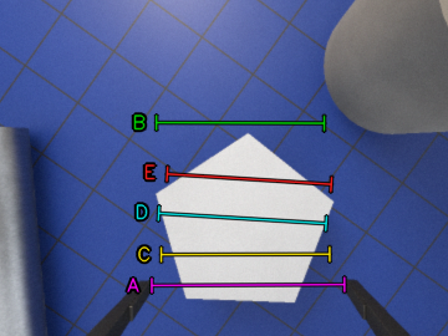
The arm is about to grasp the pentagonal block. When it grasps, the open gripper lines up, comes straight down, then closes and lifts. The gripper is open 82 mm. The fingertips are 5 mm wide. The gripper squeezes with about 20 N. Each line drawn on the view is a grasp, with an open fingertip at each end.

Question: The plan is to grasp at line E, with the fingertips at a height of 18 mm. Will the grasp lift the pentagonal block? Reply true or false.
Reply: false
